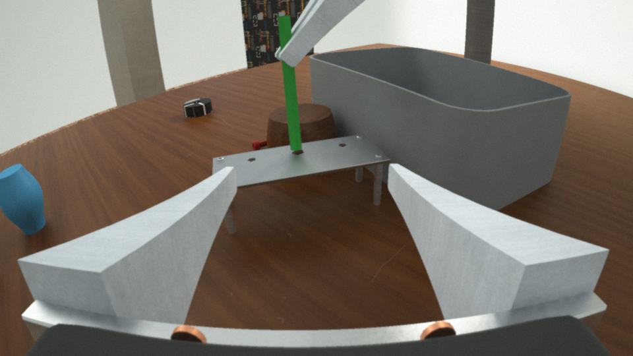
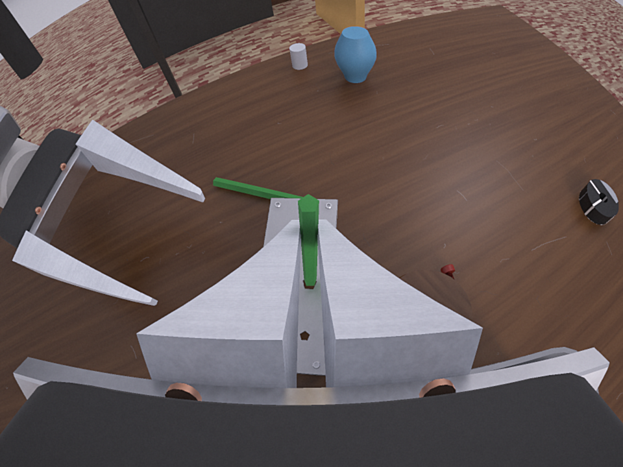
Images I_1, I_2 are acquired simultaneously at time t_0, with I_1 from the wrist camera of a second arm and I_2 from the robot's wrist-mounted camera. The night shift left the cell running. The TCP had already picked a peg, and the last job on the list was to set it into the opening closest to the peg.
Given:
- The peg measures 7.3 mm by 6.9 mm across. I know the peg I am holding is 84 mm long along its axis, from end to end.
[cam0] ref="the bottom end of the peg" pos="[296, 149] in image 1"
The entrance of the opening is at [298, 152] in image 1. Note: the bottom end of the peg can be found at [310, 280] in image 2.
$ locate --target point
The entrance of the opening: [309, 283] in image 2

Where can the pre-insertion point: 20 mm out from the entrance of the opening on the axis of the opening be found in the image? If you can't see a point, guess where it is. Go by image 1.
[295, 123]

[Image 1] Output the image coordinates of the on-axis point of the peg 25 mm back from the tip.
[292, 111]

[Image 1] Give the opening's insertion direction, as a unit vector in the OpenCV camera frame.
[0.05, 0.87, 0.50]

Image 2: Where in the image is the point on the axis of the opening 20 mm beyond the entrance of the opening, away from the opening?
[305, 271]

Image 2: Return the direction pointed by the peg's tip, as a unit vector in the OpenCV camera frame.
[0.00, 0.43, 0.90]

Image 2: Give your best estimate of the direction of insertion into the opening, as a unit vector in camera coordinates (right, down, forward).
[0.09, 0.44, 0.89]

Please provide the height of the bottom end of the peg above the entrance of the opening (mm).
2.1 mm

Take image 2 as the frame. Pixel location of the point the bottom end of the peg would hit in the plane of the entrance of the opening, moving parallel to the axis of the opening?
[310, 281]

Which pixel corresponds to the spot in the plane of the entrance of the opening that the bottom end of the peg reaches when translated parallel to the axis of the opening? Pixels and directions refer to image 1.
[296, 151]

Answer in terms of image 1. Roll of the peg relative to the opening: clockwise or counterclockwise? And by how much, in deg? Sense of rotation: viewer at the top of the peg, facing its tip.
counterclockwise, 5.9 deg

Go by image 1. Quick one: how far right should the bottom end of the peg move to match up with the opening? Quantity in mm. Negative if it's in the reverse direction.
+1.1

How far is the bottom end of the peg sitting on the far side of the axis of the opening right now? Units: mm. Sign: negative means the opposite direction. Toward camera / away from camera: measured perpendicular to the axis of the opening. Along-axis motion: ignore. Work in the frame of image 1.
+0.4

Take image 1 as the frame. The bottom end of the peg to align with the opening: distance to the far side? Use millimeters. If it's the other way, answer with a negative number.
-0.4

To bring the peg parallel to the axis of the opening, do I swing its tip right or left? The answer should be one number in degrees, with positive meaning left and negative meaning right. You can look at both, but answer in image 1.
+0.9

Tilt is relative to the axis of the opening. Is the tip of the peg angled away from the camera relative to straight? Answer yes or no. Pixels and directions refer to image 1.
no

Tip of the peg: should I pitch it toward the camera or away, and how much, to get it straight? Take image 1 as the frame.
Away, 4.9°

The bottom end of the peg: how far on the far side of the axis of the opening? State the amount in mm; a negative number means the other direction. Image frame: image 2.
+0.7

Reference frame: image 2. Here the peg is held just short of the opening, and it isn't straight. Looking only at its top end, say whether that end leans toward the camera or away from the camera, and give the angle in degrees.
Toward the camera, 1.8°

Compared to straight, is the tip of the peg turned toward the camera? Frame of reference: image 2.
No
